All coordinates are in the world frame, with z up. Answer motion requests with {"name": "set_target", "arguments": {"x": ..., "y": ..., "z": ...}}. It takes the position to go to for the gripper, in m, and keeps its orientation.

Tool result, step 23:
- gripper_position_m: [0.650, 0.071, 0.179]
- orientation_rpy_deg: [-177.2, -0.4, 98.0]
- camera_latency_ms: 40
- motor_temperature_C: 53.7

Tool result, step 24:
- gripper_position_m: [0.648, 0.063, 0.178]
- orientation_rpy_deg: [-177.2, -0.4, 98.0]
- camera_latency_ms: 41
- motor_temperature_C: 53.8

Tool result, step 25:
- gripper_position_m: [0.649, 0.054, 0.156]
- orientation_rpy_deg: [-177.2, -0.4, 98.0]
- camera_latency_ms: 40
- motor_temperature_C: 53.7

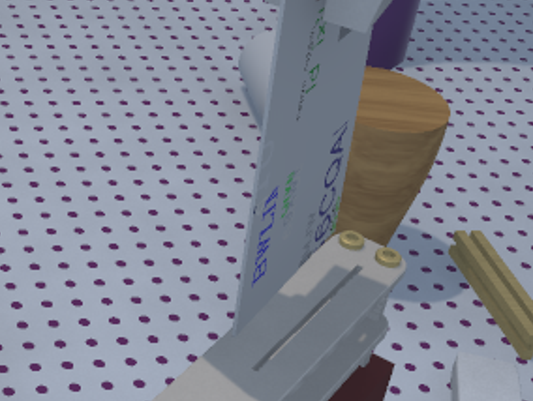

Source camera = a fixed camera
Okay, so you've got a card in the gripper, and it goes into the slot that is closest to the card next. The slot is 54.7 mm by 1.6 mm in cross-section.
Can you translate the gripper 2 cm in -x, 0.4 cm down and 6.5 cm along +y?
{"name": "set_target", "arguments": {"x": 0.629, "y": 0.119, "z": 0.152}}
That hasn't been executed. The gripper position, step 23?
[0.650, 0.071, 0.179]
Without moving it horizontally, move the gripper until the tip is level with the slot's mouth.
{"name": "set_target", "arguments": {"x": 0.649, "y": 0.054, "z": 0.147}}
